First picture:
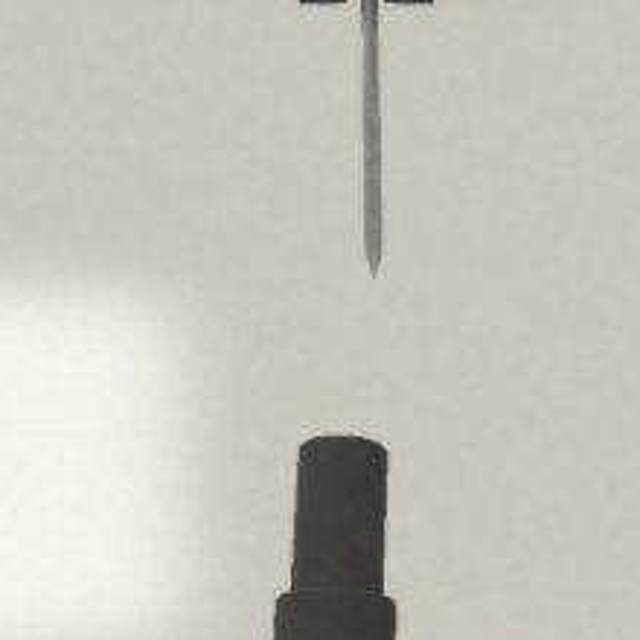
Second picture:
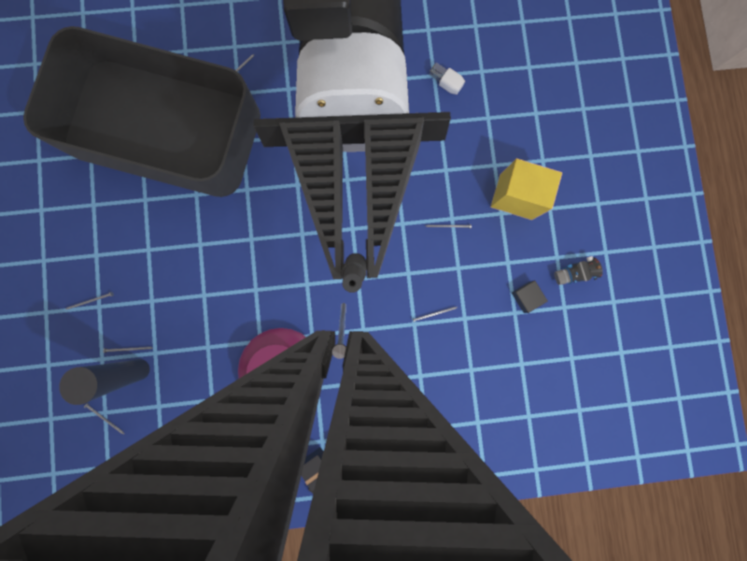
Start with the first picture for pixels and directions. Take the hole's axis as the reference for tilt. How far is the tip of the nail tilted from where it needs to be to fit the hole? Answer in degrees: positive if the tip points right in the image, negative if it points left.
+3°
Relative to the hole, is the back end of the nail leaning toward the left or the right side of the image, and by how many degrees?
Toward the left side, 3 degrees
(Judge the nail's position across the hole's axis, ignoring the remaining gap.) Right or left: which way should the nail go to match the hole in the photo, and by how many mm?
Left, 3 mm
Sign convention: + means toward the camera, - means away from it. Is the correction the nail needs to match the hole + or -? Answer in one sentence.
The correction is +.
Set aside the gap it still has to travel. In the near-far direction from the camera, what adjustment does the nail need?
Move it nearer the camera.
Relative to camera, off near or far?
Far
